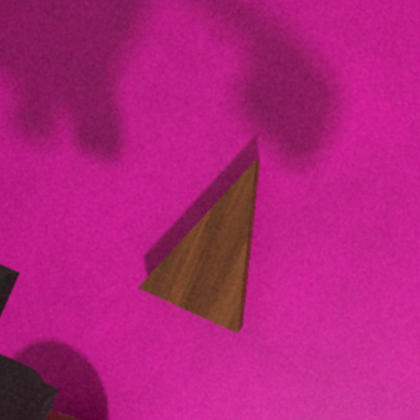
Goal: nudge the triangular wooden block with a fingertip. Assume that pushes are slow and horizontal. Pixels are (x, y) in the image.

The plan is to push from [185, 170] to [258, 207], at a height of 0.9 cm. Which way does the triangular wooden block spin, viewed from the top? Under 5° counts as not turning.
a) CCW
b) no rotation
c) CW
c
